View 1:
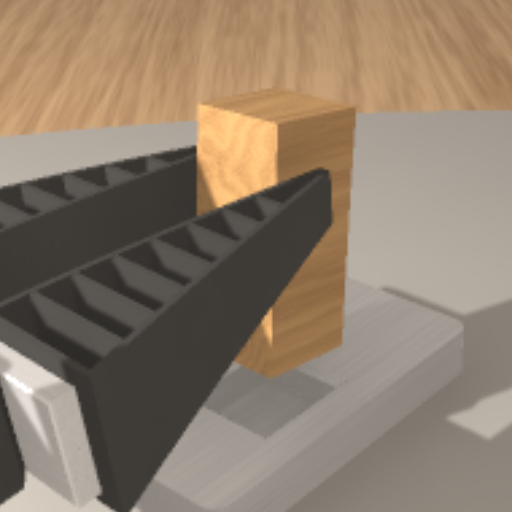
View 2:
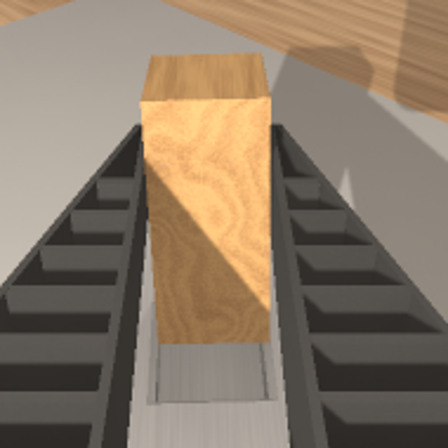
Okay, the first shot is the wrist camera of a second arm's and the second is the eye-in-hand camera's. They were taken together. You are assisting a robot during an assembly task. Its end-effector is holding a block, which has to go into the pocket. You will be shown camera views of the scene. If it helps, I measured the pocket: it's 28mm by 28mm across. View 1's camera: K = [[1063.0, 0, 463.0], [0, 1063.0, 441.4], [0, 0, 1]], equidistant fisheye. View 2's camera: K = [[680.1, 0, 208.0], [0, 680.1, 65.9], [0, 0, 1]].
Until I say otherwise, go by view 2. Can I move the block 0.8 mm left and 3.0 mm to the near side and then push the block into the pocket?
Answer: No. Swing the block's upper end 7.4 deg to the near side, pivoting on its tip. Then make that move, and push it straight in.
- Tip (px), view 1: (270, 345)
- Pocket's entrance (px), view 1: (263, 387)
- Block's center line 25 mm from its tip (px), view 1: (272, 256)
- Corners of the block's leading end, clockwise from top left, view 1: (198, 345), (269, 314), (341, 345), (271, 379)
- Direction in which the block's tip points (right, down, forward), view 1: [-0.10, 0.85, 0.51]
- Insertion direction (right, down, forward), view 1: [-0.04, 0.79, 0.61]
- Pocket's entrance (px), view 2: (210, 346)
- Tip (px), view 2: (213, 305)
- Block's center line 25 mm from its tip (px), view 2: (210, 223)
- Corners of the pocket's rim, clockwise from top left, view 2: (159, 305), (259, 303), (269, 393), (154, 396)
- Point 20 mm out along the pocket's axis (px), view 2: (210, 292)
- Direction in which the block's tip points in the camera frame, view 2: [0.03, 0.93, 0.37]
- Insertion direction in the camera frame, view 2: [0.01, 0.88, 0.48]
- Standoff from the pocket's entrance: 12.1 mm
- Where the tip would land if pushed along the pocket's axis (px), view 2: (213, 337)
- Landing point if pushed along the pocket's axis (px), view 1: (272, 383)
